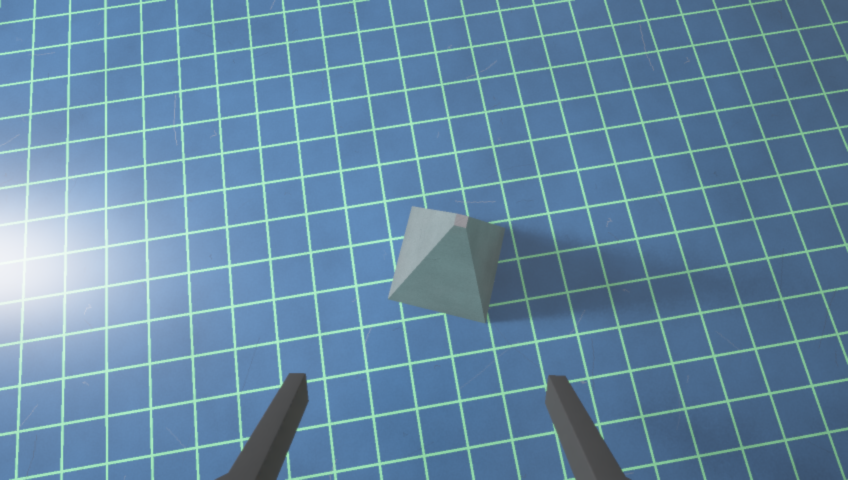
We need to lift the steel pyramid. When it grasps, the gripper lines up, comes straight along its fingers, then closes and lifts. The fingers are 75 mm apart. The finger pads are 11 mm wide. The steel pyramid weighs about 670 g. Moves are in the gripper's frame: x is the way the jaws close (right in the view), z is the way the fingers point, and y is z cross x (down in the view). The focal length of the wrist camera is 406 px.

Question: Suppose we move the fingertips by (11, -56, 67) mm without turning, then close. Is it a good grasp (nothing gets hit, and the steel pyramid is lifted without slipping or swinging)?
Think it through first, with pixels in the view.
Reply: Open fingertips: (366, 177) and (541, 177)
Their height above the table: 49 mm
Way in: clear.
The fingers overlap it by 48 mm from their tips.
They meet a corner or a slope.
That's too steep for friction to hold.
Answer: No.

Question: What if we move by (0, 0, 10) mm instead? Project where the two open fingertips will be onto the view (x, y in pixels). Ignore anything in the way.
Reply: (315, 369) and (538, 370)

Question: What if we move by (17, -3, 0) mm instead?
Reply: (360, 380) and (601, 382)

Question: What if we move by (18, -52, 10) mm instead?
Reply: (363, 221) and (615, 222)

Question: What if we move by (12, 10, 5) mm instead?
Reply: (351, 402) and (577, 404)
